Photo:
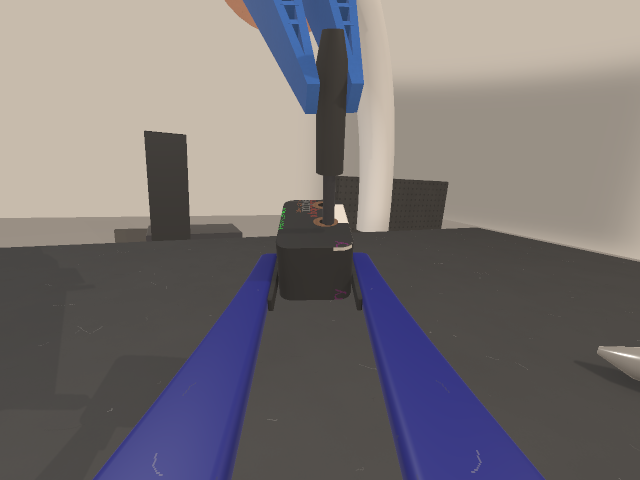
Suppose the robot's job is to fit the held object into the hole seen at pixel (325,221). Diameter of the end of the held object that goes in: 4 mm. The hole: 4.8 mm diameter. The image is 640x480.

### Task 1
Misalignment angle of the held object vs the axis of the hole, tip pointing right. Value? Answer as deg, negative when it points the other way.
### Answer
-0.5
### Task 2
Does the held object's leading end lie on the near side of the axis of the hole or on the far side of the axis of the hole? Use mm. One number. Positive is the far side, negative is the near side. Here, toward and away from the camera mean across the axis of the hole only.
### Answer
-7.8
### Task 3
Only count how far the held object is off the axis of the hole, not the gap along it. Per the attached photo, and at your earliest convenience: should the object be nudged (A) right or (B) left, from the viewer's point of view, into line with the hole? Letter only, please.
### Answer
B
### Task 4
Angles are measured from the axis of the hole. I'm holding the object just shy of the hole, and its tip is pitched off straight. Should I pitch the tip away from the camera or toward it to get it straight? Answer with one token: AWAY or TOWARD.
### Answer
TOWARD
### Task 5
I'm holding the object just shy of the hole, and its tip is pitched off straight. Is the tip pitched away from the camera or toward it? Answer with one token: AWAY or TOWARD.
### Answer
AWAY
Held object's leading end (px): (328, 223)
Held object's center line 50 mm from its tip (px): (332, 51)
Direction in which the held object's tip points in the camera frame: [0.00, 0.87, 0.49]
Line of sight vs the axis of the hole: 66.9 deg
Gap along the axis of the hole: 2.5 mm
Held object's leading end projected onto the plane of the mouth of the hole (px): (328, 230)
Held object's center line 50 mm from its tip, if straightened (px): (330, 51)
